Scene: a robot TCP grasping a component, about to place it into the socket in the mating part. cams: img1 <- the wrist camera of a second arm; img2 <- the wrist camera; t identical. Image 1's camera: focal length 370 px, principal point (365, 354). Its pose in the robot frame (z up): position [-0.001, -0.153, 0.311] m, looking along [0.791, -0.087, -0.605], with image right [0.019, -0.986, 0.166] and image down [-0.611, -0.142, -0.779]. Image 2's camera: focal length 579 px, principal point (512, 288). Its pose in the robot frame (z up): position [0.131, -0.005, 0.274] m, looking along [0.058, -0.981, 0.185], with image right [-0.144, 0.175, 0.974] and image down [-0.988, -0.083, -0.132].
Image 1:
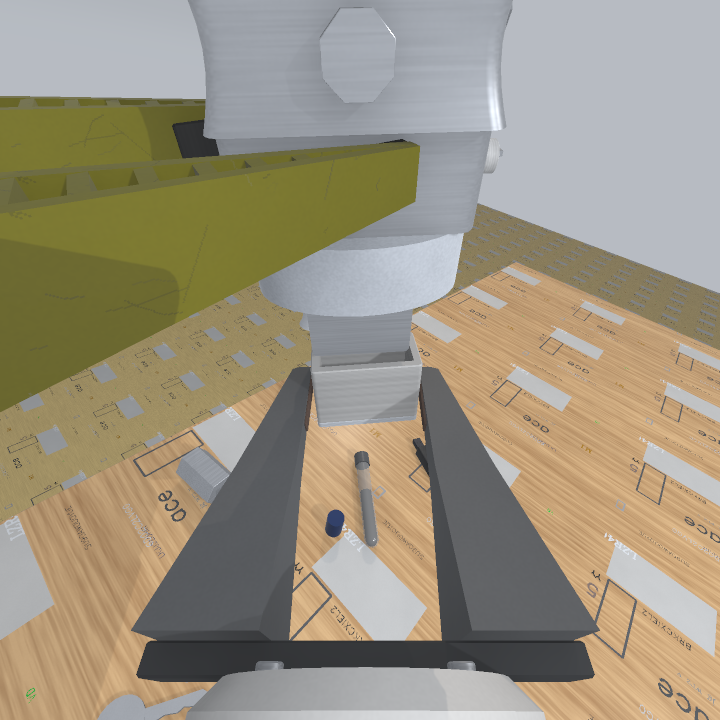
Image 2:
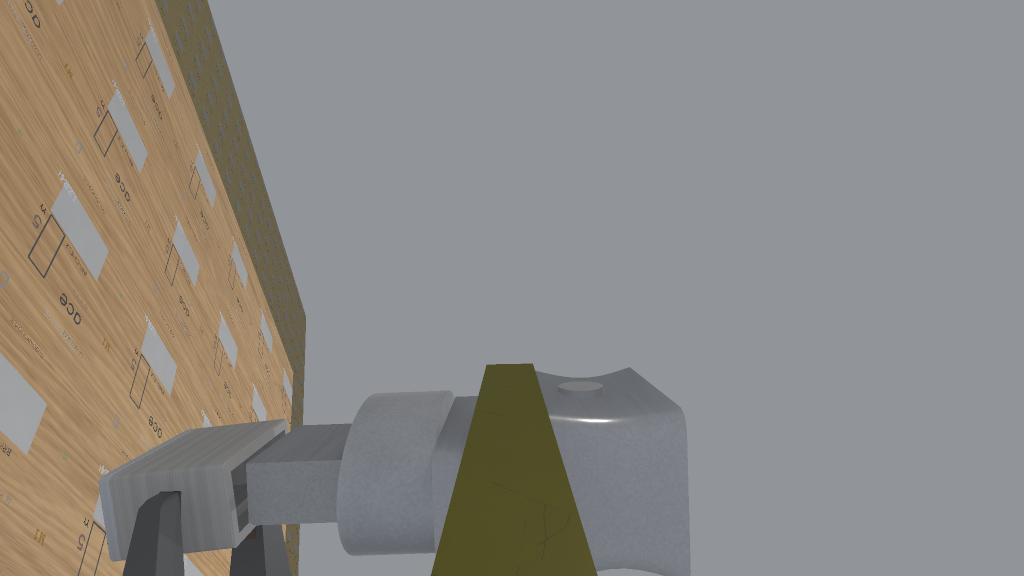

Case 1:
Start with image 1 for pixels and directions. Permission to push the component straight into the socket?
No. Swing the component's back end 4 deg away from the camera, pivoting on its tip. Move the component 2 mm right and 1 mm towards the camera. Then guide it straight in.
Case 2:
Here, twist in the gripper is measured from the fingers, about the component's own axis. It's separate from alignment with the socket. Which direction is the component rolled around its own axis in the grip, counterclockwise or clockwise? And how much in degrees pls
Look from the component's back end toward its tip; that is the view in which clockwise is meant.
clockwise, 26 deg
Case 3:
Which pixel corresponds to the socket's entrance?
(364, 350)
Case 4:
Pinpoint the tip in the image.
(360, 340)
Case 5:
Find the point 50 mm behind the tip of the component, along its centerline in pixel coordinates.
(355, 191)
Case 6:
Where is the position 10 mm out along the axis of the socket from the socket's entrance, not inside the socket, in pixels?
(364, 327)
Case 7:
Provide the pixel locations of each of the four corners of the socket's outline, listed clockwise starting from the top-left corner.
(318, 341), (406, 335), (414, 360), (318, 367)
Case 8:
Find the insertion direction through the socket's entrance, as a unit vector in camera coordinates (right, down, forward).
[0.01, 0.77, 0.64]
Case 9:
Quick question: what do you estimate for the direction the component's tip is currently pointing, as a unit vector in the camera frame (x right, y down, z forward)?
[0.01, 0.72, 0.69]
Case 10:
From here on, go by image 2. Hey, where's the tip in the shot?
(274, 470)
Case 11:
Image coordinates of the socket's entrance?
(264, 475)
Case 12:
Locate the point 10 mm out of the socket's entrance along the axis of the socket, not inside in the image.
(303, 471)
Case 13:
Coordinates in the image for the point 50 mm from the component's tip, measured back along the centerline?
(475, 462)
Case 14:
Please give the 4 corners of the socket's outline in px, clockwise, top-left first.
(230, 471), (284, 429), (291, 478), (239, 532)
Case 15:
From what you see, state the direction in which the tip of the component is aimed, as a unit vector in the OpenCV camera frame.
[-1.00, 0.04, 0.00]
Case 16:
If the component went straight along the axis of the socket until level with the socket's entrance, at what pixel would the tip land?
(261, 471)
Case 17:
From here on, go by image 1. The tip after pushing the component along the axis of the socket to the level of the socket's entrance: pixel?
(360, 347)
